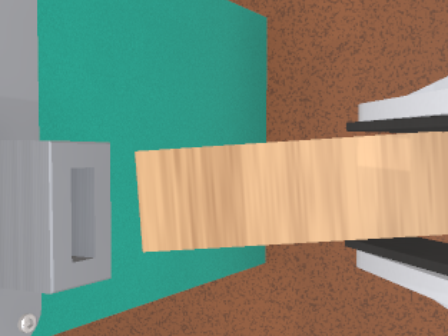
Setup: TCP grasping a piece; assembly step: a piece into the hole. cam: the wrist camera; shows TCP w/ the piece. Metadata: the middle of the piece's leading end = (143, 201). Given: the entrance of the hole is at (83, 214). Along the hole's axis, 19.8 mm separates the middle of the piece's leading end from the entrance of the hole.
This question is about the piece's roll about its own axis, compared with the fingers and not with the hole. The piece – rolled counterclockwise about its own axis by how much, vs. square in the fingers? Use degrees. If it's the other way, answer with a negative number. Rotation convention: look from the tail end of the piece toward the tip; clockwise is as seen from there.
-1
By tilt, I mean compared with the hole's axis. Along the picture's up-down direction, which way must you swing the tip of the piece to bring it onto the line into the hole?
Upward
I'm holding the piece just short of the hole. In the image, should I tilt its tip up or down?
Up
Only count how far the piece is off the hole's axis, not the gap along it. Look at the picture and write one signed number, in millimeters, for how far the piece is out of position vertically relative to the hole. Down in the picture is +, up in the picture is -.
-3 mm
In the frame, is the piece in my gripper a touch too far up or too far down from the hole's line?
up
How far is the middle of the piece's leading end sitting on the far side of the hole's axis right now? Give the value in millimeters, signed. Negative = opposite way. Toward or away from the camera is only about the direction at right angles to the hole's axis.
-7
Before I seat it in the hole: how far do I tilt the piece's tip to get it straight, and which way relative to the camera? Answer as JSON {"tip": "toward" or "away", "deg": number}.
{"tip": "away", "deg": 18}
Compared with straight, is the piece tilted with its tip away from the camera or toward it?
It's tilted with its tip toward the camera.
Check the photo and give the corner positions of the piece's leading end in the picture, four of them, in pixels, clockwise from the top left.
(134, 151), (145, 151), (152, 247), (142, 252)
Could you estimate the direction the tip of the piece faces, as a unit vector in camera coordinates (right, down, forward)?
[-1.00, 0.06, 0.05]
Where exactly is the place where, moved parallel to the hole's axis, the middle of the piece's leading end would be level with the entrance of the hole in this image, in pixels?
(61, 197)
